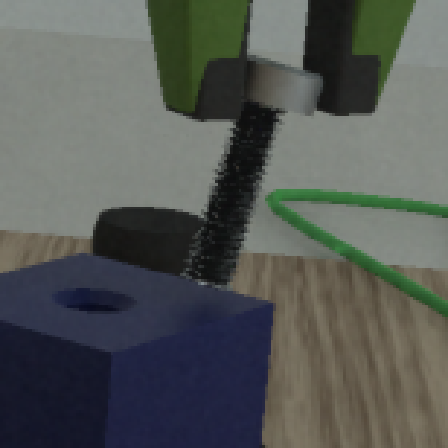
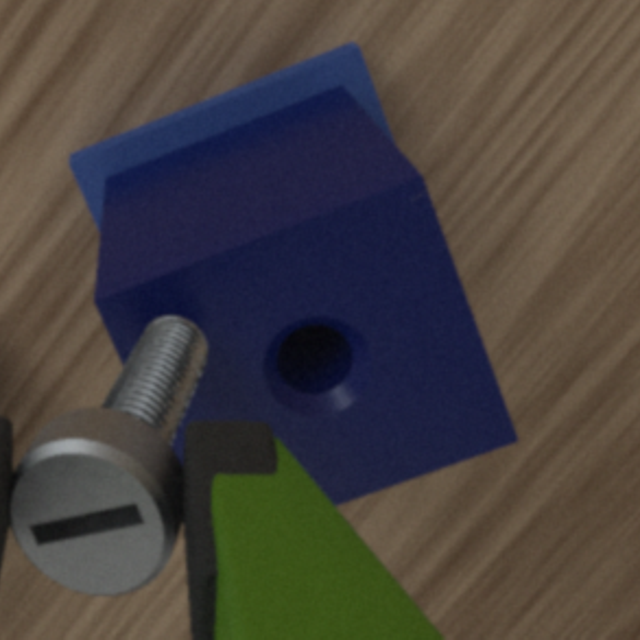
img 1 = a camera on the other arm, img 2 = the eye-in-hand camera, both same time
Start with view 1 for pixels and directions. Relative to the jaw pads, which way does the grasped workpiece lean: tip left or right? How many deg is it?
left, 15°

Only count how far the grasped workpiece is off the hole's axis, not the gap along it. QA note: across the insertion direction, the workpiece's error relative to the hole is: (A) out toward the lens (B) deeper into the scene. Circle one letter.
B

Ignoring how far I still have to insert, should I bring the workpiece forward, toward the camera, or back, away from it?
I should bring it forward.

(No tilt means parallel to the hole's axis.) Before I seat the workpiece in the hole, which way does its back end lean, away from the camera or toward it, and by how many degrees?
Away from the camera, by 9 degrees.

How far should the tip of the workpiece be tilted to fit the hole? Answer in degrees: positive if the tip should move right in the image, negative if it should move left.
+12°
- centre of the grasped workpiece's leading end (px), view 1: (206, 283)
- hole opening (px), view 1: (94, 300)
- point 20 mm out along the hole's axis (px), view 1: (104, 167)
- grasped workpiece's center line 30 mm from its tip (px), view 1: (266, 89)
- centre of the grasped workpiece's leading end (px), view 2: (175, 346)
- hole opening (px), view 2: (317, 366)
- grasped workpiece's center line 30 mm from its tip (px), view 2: (100, 496)
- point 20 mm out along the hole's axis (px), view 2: (350, 461)
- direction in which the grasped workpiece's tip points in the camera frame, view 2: [0.26, -0.24, 0.93]
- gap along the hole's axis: 0.0024 m
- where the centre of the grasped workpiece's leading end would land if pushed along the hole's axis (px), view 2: (174, 336)
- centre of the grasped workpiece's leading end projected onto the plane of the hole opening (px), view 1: (204, 299)
